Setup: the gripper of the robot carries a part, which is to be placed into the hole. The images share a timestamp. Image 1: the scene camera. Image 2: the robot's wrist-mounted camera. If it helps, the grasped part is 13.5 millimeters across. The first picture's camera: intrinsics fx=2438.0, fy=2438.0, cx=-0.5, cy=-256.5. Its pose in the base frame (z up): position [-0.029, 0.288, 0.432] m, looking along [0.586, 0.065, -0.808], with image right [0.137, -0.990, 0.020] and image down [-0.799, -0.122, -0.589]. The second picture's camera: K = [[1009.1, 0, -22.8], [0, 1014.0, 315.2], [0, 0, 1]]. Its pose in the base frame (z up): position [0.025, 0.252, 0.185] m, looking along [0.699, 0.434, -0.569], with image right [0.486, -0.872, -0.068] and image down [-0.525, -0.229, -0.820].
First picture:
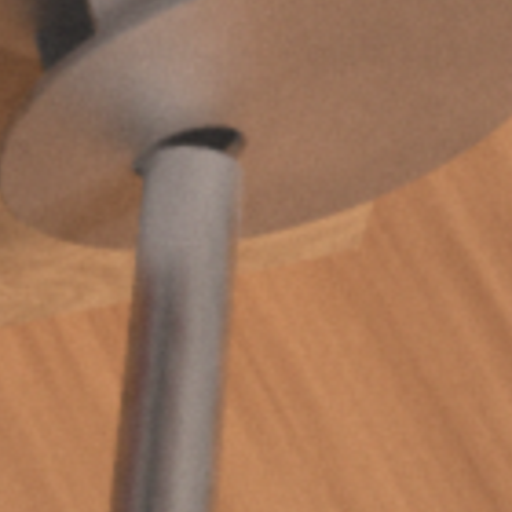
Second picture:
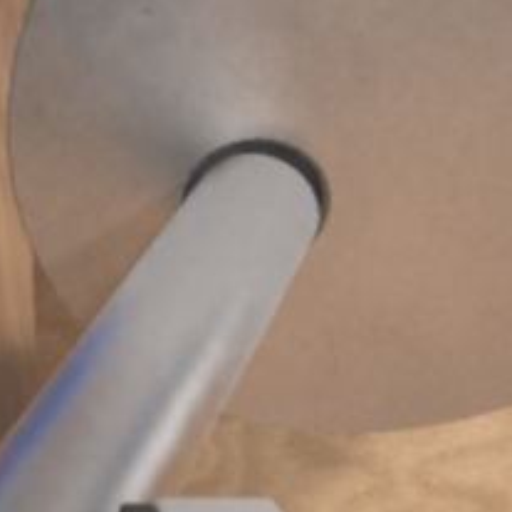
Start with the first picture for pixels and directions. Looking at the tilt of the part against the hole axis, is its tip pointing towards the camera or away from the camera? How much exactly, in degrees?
away, 5 deg

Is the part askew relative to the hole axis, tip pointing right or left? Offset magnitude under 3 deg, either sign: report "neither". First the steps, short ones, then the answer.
Tip at (194, 170)
30 mm back along its center line: (175, 379)
If it were straight, that would be at (260, 376)
The difference has a component of 81.5 px left
At about 7.76 px/mm, that's 81.5 / 7.76 = 10.5 mm
Its tail end leans asin(10.5 / 30) = 20° that way, so its tip points right
So: right

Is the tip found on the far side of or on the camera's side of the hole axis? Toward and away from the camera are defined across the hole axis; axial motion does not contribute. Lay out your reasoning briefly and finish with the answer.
The first picture: tip at (194, 170), hole at (188, 156)
The second picture: tip at (255, 211), hole at (251, 207)
Let g be the gap along the axis, d the offset away from the first picture's camera, and s the offset to the right in the first picture
s ≈ 0.3 mm
In the first picture it looks 2.0 mm out along the axis: 0.91 g + 0.41 d = 2.0
In the second picture it looks 0.5 mm out along the axis: 0.49 g + 0.87 d + 0.02 s = 0.5
Solving: g = 2.6 mm, d = -0.9 mm
So: camera's side

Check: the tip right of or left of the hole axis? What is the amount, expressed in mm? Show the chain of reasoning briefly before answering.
Tip at (194, 170), hole at (188, 156)
Gap along the axis ≈ 2.6 mm
Pushed straight in, it lands at (189, 153)
Its miss has a component of 1.8 px right
Scale that way ≈ 7.32 px/mm
Offset = 1.8 / 7.32 = 0.2 mm
So: right, 0.2 mm
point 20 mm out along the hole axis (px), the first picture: (230, 290)
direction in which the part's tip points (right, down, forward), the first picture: [0.13, -0.79, 0.60]
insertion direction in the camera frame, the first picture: [-0.24, -0.79, 0.57]
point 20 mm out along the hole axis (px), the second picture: (270, 310)
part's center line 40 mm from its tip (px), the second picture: (113, 432)
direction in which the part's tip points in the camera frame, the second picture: [0.48, -0.52, 0.71]
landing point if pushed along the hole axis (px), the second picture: (253, 200)
